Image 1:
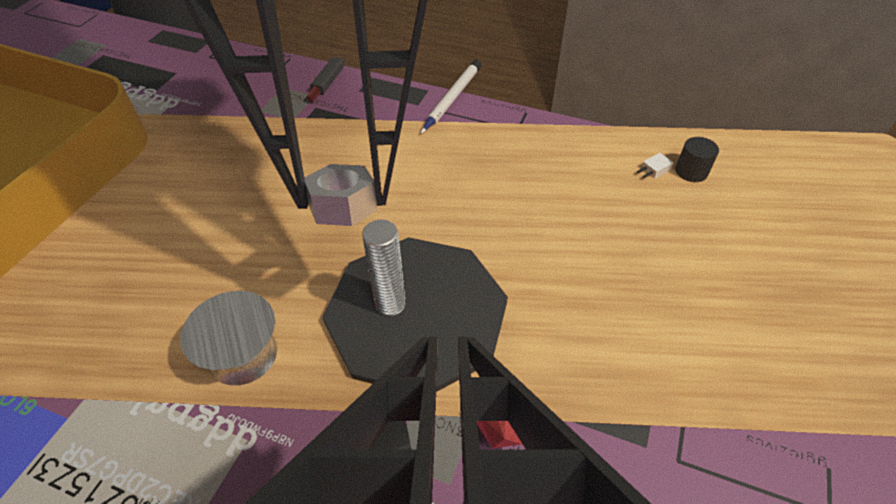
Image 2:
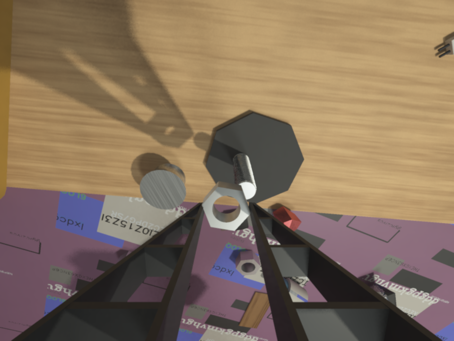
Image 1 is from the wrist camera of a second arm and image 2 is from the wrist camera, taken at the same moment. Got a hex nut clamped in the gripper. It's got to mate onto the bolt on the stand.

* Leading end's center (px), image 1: [343, 208]
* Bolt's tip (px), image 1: [379, 231]
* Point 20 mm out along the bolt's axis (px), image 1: [374, 199]
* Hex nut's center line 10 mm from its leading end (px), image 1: [339, 187]
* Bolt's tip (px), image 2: [245, 190]
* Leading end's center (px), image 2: [226, 201]
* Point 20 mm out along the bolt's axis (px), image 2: [248, 207]
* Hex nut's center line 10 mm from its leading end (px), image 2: [226, 207]
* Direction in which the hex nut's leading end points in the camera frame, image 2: [0.00, -0.20, 0.98]
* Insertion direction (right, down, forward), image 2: [0.00, -0.44, 0.90]
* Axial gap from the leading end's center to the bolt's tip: 1.5 cm
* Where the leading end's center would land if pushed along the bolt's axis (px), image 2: [226, 190]
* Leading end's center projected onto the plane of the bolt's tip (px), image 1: [348, 231]

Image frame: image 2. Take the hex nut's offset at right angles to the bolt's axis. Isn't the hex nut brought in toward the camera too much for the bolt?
Yes

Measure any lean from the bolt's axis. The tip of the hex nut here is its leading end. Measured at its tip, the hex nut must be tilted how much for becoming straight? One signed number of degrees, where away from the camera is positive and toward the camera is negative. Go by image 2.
-14.1°

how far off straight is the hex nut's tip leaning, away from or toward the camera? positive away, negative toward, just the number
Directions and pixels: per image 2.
+14.1°

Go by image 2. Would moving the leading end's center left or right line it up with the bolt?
Right

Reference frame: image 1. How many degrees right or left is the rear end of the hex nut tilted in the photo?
2.4° right.

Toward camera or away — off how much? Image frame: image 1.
3 mm away from the camera.
